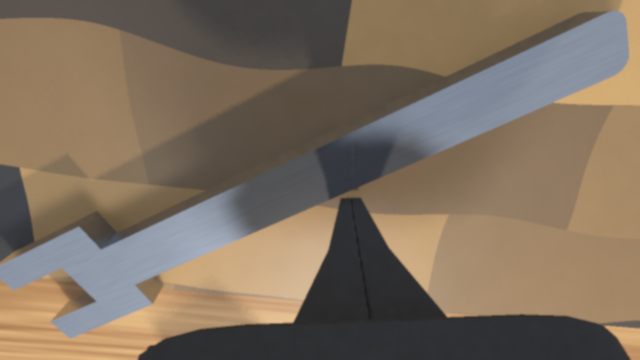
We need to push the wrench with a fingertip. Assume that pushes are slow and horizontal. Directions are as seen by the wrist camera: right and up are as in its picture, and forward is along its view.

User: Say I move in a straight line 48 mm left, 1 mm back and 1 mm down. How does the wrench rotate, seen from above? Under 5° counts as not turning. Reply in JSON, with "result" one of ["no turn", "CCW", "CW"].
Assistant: {"result": "no turn"}
